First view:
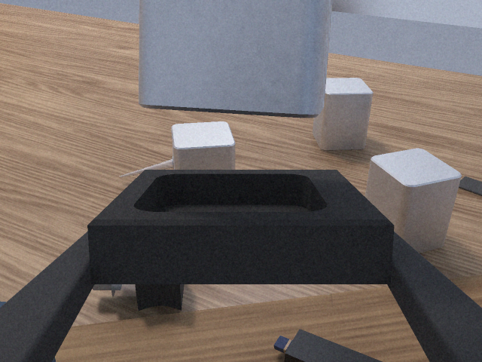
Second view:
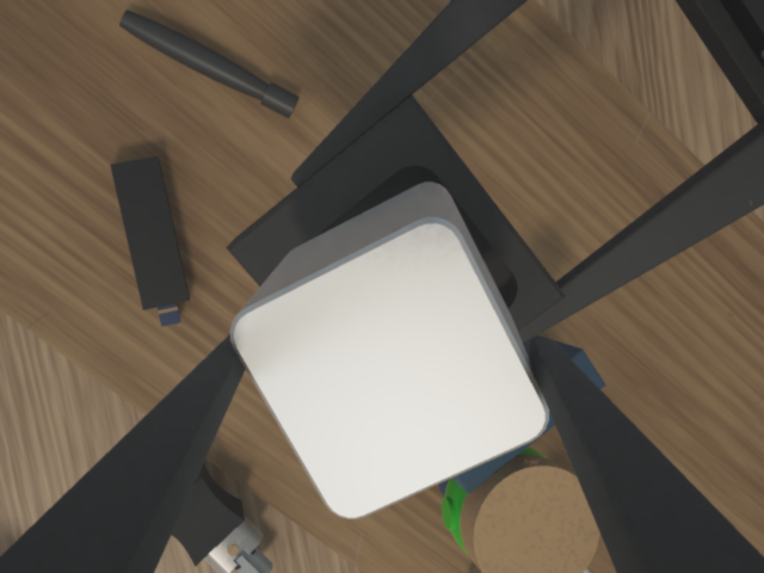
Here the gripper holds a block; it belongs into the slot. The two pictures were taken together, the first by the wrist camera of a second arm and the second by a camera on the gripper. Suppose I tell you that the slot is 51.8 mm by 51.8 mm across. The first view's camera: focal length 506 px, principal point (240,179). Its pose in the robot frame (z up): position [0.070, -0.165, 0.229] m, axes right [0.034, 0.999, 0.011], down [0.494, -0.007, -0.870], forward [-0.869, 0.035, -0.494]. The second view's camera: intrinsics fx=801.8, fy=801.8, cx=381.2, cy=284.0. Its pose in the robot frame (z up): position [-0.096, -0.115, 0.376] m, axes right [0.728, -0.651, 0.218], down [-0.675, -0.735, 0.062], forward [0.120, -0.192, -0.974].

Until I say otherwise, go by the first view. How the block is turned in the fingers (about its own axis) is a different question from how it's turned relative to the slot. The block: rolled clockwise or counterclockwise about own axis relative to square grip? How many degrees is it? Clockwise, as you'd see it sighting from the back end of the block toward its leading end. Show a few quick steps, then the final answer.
Across its leading end, its midline runs from (165,103) to (318,113)
Square in the fingers, that would run from (184,102) to (306,114)
So it's rolled about 28° counterclockwise
Final answer: Counterclockwise, 28°
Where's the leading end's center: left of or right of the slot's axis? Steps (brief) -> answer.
Leading end at (240,108), slot at (231,189)
Gap along the axis ≈ 24.4 mm
Pushed straight in, it lands at (240,189)
Its miss has a component of 8.2 px right
Scale that way ≈ 3.3 px/mm
Offset = 8.2 / 3.3 = 2.5 mm
Final answer: Right
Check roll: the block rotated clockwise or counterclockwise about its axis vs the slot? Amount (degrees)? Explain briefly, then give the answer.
Across its leading end, its midline runs from (165,103) to (318,113)
Matched to the slot, that would run from (161,104) to (317,112)
So it's rolled about 11° clockwise
Final answer: Clockwise, 11°
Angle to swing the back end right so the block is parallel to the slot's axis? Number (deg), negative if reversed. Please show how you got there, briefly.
Leading end at (240,108)
20 mm back along its center line: (243,37)
If it were straight, that would be at (239,37)
The difference has a component of 3.4 px right
At about 3.5 px/mm, that's 3.4 / 3.5 = 1.0 mm
Its back end leans asin(1.0 / 20) = 3° that way, so its leading end points left
Final answer: -3
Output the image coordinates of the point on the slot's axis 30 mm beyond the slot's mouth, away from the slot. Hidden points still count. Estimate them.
(231,89)
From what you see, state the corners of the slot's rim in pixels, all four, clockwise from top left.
(159,173), (306,173), (332,212), (127,212)
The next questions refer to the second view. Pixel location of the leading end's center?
(398,296)
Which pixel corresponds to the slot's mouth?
(403,279)
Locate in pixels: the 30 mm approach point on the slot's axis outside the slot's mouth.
(404,310)
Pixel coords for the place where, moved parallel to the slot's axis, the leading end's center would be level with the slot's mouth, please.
(398,272)
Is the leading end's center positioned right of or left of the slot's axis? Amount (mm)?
Left, 1.5 mm
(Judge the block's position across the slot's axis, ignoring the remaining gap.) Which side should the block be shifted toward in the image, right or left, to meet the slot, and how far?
Right, 1.5 mm
